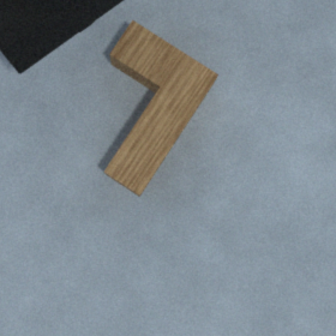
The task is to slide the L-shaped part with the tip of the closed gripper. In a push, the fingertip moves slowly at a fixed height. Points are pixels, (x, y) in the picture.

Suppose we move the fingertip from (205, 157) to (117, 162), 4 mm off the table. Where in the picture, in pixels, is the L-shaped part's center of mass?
(156, 105)

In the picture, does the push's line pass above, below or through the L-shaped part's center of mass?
Below it

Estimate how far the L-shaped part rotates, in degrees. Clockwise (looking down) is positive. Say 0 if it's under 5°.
31
